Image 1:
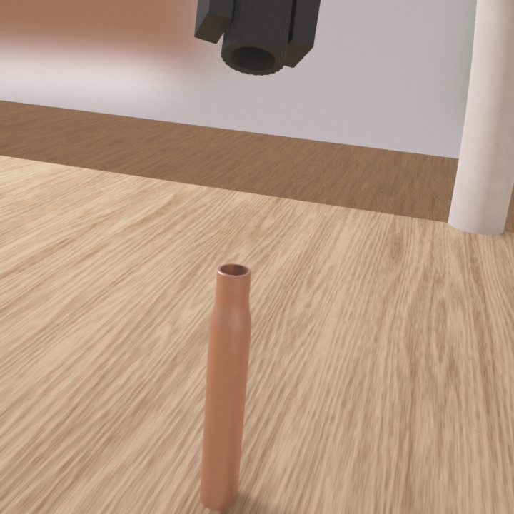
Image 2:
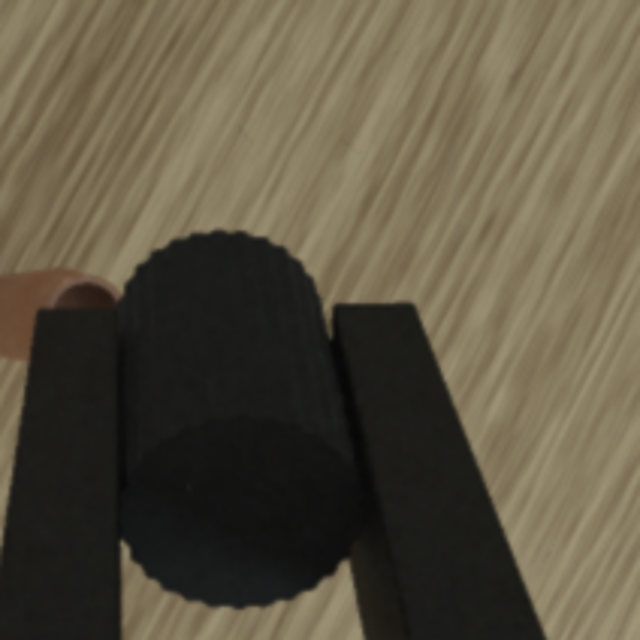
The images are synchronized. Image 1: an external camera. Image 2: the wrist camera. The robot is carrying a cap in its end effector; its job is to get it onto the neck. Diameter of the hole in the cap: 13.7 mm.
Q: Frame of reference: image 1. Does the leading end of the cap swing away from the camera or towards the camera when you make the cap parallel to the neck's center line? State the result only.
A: away

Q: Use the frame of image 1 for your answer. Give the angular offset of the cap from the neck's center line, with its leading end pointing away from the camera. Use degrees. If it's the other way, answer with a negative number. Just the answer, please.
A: -34

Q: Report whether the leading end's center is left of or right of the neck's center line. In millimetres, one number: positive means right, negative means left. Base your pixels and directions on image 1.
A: 1.3

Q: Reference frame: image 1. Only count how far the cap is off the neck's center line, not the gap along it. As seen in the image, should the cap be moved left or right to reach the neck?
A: Left

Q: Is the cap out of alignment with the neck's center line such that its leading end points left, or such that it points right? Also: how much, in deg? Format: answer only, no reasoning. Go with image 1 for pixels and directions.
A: 3° left

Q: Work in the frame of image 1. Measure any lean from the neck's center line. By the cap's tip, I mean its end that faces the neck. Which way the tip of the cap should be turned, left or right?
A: It should be turned to the right.
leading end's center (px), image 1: [253, 59]
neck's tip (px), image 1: [234, 269]
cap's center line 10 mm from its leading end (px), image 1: [256, 29]
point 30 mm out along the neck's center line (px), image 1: [240, 184]
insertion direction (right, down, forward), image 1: [-0.08, 0.93, 0.36]
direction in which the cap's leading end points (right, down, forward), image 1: [-0.12, 0.97, -0.22]
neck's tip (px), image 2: [86, 317]
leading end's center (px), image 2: [218, 319]
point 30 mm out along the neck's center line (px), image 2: [137, 318]
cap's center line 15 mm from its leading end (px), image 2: [228, 411]
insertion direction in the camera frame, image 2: [-0.15, 0.02, 0.99]
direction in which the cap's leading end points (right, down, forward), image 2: [0.06, -0.51, 0.86]
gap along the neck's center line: 68.9 mm
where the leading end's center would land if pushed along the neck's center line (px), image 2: [77, 317]
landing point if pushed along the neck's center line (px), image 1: [238, 269]
